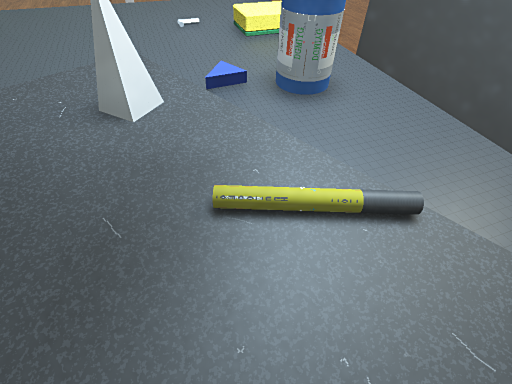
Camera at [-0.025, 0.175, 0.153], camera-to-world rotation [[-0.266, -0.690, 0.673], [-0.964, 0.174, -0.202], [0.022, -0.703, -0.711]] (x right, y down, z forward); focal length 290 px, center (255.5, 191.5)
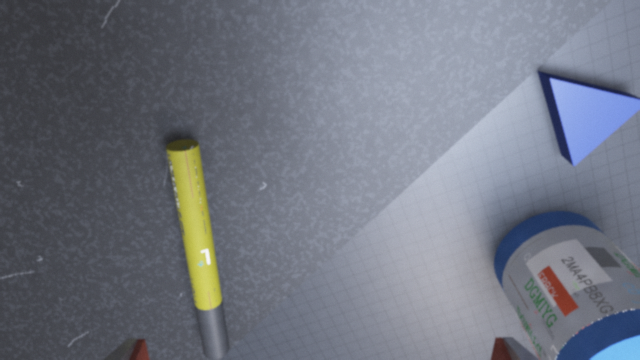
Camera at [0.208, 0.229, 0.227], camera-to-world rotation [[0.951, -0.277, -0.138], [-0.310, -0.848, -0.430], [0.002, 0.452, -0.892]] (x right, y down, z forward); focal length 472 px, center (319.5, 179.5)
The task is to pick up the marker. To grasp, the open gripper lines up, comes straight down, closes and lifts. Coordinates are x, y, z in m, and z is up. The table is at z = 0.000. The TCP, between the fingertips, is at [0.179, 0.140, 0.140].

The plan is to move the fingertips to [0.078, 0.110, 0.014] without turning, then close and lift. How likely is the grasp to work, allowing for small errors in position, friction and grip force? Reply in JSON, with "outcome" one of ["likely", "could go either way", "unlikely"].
{"outcome": "unlikely"}
